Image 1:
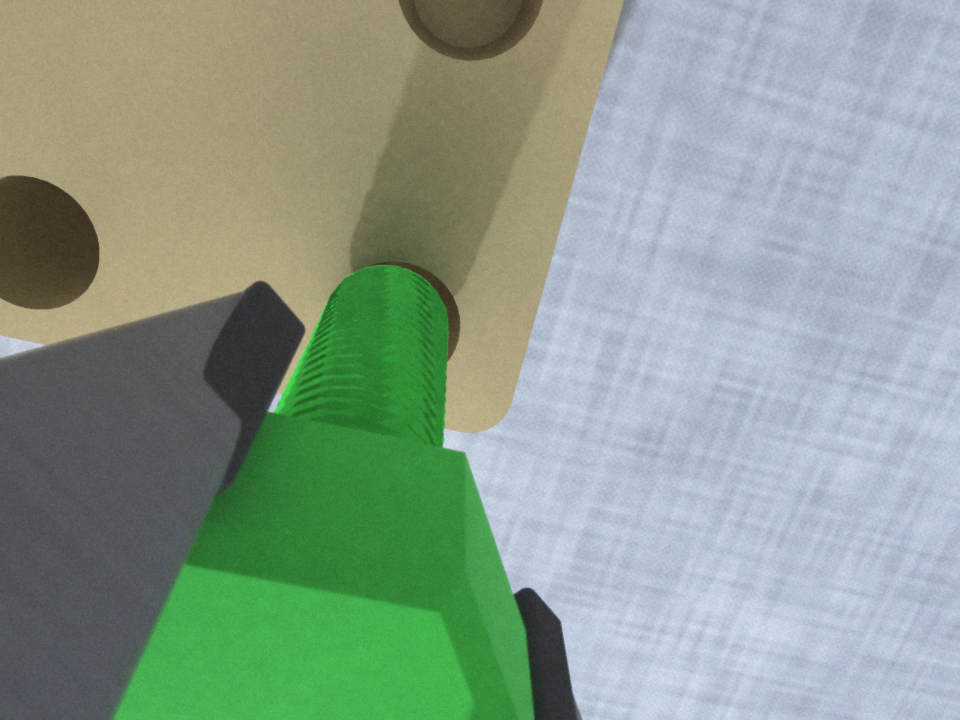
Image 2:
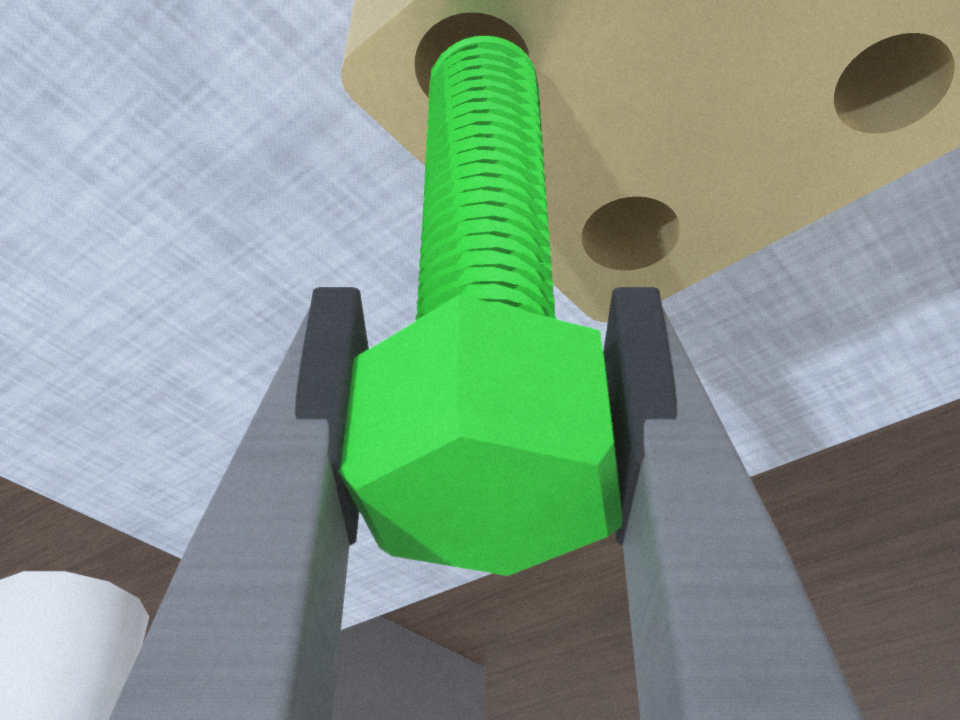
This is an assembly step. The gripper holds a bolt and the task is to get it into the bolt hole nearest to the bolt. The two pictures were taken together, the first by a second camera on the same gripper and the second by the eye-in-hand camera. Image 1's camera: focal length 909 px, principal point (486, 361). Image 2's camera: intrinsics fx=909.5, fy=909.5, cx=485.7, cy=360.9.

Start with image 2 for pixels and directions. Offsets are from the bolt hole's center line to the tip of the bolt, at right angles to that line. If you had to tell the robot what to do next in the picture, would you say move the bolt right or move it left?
I'd say move it left.

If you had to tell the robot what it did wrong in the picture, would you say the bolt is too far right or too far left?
I'd say it's too far right.
